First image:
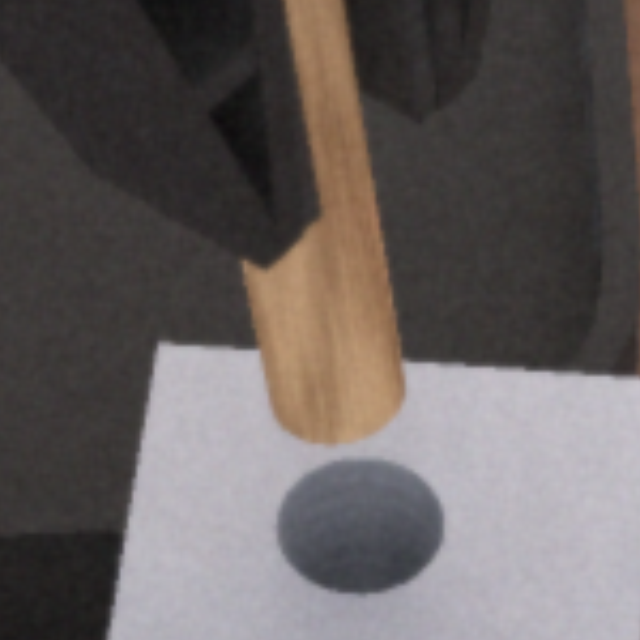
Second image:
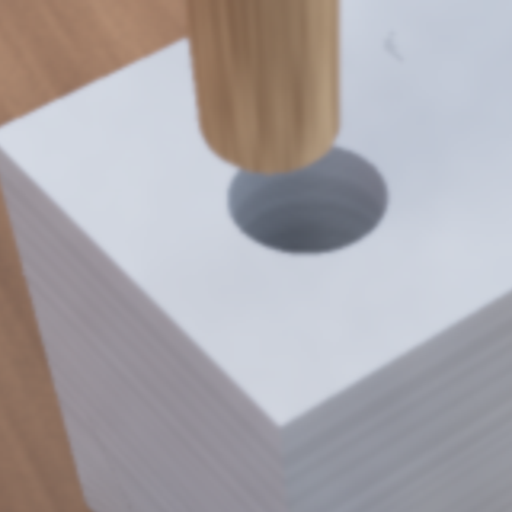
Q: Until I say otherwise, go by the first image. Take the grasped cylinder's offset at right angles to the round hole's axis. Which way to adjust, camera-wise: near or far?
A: Near.

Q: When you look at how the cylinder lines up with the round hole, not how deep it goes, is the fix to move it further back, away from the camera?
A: No

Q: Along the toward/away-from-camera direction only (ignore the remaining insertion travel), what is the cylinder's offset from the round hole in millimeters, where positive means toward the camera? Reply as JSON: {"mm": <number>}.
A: {"mm": -3}

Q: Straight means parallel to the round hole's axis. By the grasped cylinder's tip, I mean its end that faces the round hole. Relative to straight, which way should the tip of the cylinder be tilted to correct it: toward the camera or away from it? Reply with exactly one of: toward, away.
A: away

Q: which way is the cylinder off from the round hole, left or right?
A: left

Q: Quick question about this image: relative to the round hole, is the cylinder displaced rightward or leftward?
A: It's displaced leftward.

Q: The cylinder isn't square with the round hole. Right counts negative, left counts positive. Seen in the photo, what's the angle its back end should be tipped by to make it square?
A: -5°

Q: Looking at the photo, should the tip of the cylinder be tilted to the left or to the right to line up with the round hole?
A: To the left.

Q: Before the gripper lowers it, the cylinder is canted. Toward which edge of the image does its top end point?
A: Left
